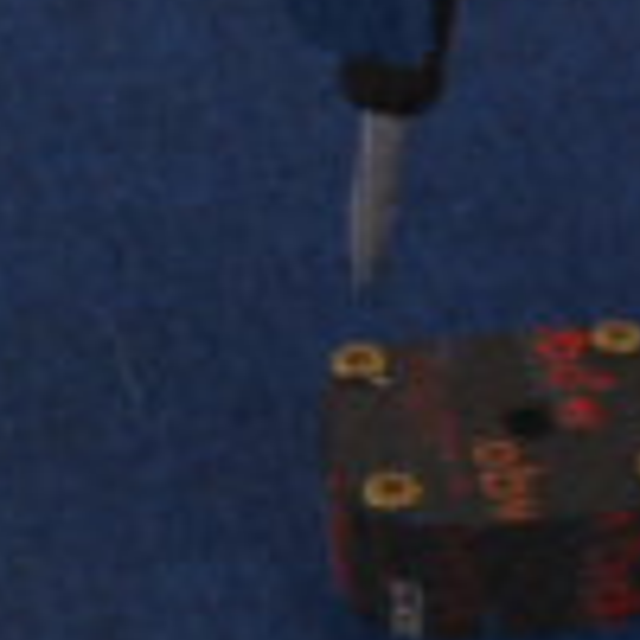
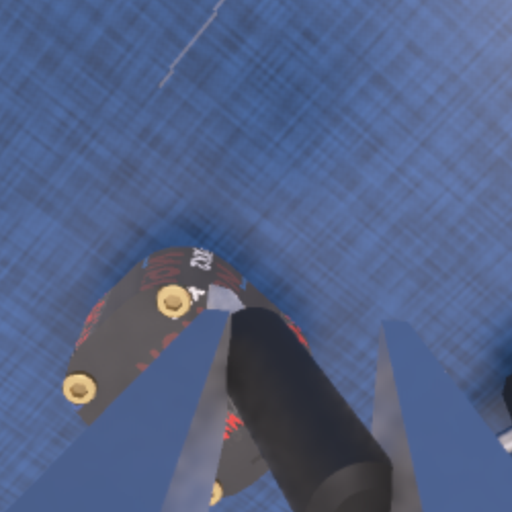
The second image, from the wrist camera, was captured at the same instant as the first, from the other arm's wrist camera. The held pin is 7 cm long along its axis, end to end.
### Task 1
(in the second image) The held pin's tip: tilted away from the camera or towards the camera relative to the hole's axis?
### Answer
away
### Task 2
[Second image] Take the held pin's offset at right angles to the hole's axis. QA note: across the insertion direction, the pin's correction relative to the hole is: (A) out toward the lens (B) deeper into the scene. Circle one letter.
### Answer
B
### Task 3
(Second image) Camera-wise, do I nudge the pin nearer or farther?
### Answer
farther
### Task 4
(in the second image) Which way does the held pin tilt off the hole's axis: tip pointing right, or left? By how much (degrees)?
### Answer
left, 17°
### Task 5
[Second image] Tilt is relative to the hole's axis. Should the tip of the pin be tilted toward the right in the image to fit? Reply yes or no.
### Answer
yes
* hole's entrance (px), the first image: [529, 416]
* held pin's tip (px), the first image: [359, 290]
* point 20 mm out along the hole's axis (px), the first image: [537, 272]
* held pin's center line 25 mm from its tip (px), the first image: [389, 85]
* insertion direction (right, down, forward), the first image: [0.01, 0.74, 0.67]
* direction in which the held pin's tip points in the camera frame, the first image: [-0.13, 0.89, 0.44]
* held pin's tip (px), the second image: [211, 286]
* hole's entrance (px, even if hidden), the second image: [203, 404]
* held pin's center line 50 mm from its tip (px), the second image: [306, 431]
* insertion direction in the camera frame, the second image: [0.00, -0.40, 0.92]
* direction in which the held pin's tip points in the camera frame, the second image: [-0.30, -0.34, 0.89]
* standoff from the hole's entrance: 5.8 mm
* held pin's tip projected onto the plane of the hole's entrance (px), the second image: [213, 272]
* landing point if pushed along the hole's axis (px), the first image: [359, 329]
